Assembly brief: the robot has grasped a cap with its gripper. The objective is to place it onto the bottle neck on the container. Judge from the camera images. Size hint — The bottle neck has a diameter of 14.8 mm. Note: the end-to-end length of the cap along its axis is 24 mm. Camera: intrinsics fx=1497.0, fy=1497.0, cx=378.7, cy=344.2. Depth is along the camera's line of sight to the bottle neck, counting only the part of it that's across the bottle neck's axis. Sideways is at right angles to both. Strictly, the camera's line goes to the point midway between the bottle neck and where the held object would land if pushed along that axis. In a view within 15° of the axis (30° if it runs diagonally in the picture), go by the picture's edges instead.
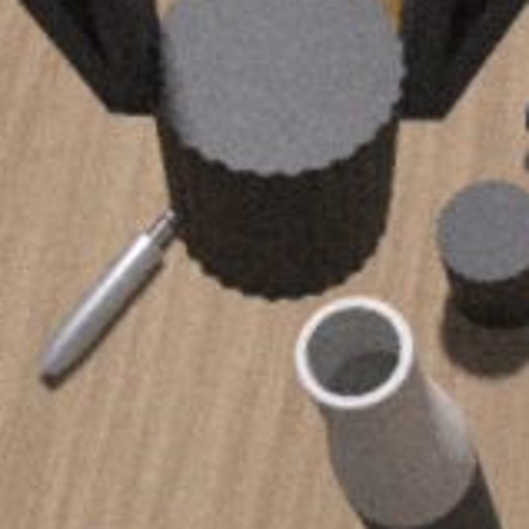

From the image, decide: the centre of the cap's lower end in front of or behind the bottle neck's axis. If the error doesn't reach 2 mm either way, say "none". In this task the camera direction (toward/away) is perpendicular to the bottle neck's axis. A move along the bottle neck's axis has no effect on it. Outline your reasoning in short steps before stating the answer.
Bottom at (281, 203), bottle neck at (353, 351)
Gap along the axis ≈ 46.3 mm
Pushed straight on, it lands at (365, 376)
Its miss has a component of 27.9 px toward the viewer
Scale that way ≈ 7.47 px/mm
Offset = 27.9 / 7.47 = 3.7 mm
=> in front
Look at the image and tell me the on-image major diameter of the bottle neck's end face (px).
120 px
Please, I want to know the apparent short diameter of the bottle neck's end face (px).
109 px
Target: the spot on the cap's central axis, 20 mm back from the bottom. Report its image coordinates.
(276, 87)
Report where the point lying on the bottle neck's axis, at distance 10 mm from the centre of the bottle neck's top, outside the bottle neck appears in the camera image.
(337, 320)
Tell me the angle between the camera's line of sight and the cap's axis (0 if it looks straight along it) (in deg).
28 degrees
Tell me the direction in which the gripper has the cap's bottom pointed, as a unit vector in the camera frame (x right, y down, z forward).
[-0.04, 0.39, 0.92]
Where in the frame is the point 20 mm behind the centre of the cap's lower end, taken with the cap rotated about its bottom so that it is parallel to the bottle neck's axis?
(227, 90)
